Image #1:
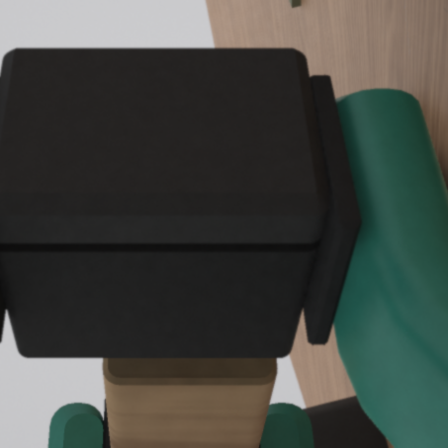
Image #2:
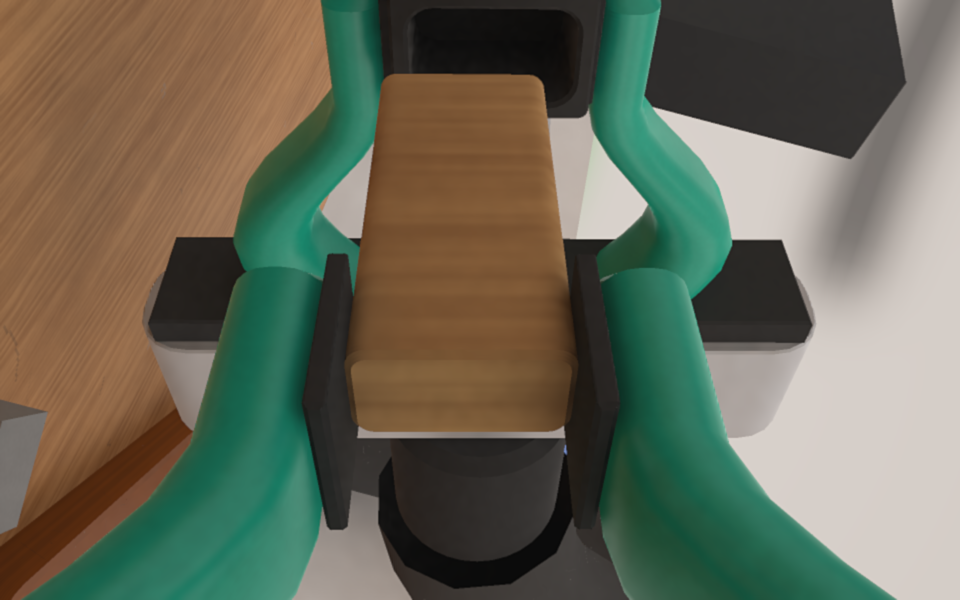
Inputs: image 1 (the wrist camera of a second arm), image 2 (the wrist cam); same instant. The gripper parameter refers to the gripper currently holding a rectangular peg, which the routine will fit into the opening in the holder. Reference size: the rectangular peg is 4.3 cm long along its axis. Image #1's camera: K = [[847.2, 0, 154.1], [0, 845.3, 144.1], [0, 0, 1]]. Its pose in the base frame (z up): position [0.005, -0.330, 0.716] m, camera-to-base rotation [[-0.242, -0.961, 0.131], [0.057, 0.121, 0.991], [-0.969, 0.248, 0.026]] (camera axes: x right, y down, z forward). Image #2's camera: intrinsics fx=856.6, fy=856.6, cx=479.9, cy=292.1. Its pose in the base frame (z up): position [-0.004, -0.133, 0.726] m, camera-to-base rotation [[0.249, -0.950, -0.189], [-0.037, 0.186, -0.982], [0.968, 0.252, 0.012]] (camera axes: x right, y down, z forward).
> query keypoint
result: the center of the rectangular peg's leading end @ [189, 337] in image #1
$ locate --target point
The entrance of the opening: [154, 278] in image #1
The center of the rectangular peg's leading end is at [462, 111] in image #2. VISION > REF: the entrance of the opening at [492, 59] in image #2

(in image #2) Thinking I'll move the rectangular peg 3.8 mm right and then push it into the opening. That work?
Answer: Yes. It's already straight, so go ahead.
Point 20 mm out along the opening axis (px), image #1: [154, 368]
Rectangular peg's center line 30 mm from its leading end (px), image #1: [182, 442]
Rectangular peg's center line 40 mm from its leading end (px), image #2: [461, 369]
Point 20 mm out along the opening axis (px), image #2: [496, 151]
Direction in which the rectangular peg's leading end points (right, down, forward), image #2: [-0.01, -0.70, 0.72]
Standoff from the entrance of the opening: 10.5 mm
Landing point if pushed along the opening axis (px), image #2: [462, 66]
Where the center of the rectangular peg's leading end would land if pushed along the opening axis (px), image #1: [192, 287]
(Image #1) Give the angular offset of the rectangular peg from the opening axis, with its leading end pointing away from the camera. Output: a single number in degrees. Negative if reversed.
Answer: 0
